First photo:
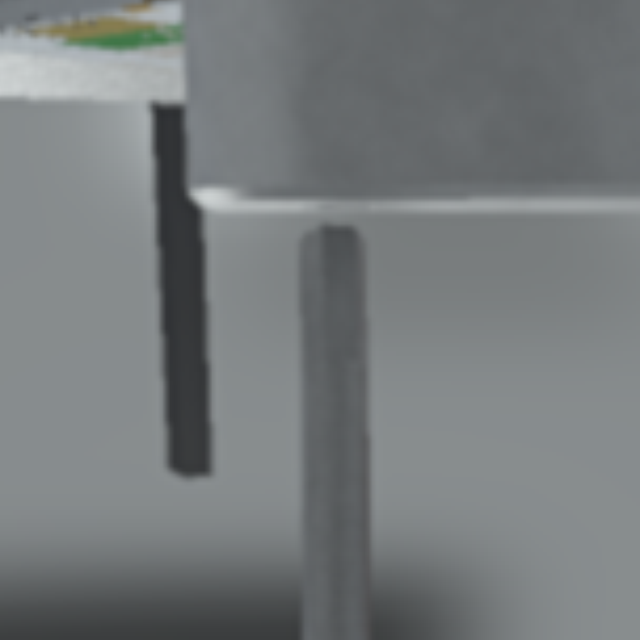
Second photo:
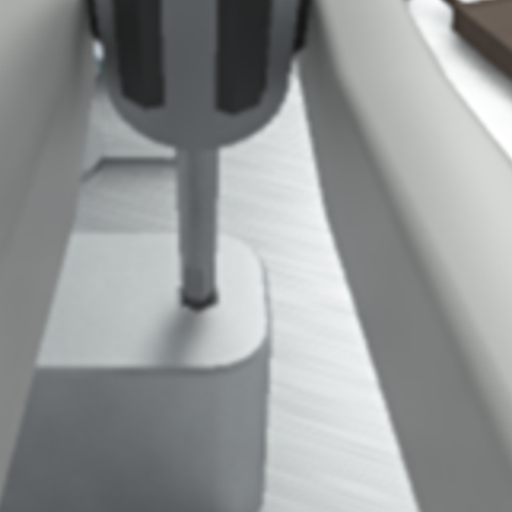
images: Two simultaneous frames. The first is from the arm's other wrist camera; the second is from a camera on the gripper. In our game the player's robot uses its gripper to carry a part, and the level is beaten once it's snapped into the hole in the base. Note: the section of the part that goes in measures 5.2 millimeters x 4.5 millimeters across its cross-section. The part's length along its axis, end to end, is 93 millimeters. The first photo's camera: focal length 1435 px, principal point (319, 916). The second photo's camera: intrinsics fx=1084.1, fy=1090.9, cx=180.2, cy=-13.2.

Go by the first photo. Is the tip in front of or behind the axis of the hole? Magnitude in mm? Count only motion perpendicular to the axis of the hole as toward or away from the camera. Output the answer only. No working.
0.0 mm
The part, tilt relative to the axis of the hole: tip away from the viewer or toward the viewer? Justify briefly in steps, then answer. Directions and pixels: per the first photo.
If it were straight, the part would be seen about 89° from end-on
It's seen about 68° from end-on
Its rear end leans 89 - 68 = 21° toward the viewer, so its tip points away from the viewer
Answer: Away
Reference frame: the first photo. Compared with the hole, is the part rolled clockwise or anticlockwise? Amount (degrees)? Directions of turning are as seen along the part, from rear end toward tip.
Unclear from this view: probably between 3° clockwise and 26° anticlockwise. I'd look again from closer, or from another side.
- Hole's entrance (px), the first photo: (332, 206)
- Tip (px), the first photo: (332, 236)
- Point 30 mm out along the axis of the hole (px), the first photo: (333, 606)
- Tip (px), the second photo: (197, 285)
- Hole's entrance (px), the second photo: (197, 295)
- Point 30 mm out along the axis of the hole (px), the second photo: (198, 119)
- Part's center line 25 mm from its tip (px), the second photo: (197, 194)
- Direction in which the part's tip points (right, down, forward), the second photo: [0.01, 0.65, 0.76]
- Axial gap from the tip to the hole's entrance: 2.0 mm
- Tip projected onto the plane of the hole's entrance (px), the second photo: (197, 295)
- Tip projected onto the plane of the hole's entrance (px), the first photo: (332, 206)
